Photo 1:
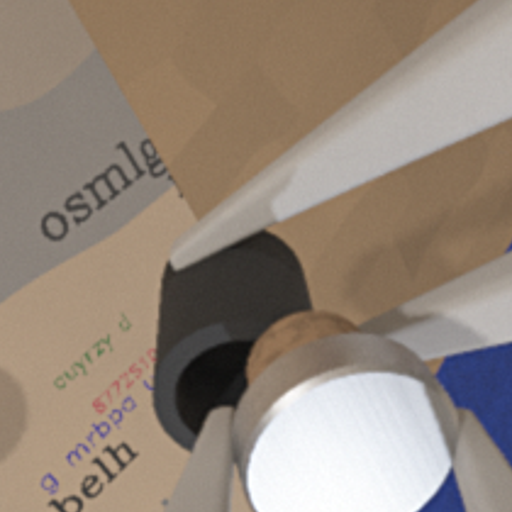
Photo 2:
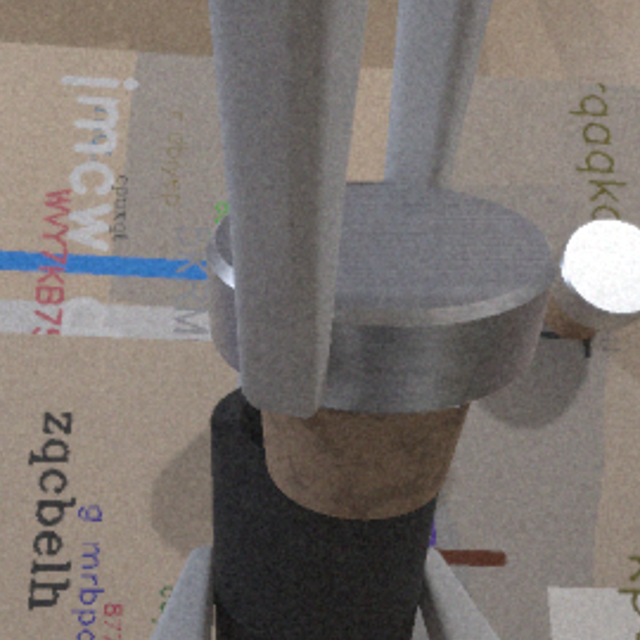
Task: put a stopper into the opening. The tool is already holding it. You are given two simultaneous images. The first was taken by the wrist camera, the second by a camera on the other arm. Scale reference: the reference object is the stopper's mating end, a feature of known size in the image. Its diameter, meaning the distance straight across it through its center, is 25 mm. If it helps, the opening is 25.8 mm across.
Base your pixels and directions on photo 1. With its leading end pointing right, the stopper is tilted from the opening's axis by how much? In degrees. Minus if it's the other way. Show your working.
Leading end at (308, 365)
20 mm back along its center line: (339, 430)
If it were straight, that would be at (323, 435)
The difference has a component of 16.6 px right
At about 6.18 px/mm, that's 16.6 / 6.18 = 2.7 mm
Its tail end leans asin(2.7 / 20) = 8° that way, so its leading end points left
Answer: -8

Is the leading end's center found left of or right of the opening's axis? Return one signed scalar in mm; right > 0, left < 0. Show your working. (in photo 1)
Leading end at (308, 365), opening at (242, 397)
Gap along the axis ≈ 1.7 mm
Pushed straight in, it lands at (307, 360)
Its miss has a component of 69.1 px right
Scale that way ≈ 5.34 px/mm
Offset = 69.1 / 5.34 = 12.9 mm
Answer: 12.9

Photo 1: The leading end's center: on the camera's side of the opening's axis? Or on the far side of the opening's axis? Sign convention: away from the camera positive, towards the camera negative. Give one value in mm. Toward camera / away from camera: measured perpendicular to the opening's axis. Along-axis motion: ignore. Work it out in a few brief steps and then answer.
Photo 1: leading end at (308, 365), opening at (242, 397)
Photo 2: leading end at (355, 459), opening at (328, 420)
Let g be the gap along the axis, d the offset away from photo 1's camera, and s the offset to the right in photo 1
s ≈ 12.9 mm
In photo 1 it looks -4.8 mm out along the axis: 0.6 g + 0.79 d - 0.06 s = -4.8
In photo 2 it looks -4.7 mm out along the axis: 0.89 g + 0.08 d - 0.44 s = -4.7
Solving: g = 1.7 mm, d = -6.4 mm
Answer: -6.4
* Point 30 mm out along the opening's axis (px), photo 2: (346, 196)
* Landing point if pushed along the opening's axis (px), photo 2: (354, 471)
